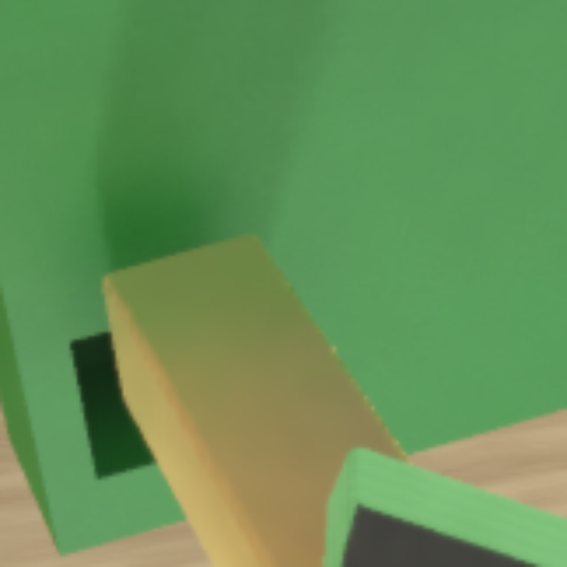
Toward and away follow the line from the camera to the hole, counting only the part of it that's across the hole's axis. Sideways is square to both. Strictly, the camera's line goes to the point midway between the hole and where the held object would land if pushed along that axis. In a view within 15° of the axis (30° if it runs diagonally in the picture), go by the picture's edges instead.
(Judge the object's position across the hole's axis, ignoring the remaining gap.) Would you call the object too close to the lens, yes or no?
Yes
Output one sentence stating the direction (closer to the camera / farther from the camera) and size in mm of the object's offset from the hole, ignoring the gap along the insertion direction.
The object is 10.7 mm closer to the camera.
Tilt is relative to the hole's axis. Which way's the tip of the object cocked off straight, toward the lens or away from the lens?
Toward
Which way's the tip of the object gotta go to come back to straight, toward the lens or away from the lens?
Away
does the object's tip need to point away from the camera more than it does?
yes
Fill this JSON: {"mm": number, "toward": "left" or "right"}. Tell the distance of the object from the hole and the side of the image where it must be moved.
{"mm": 5.5, "toward": "left"}
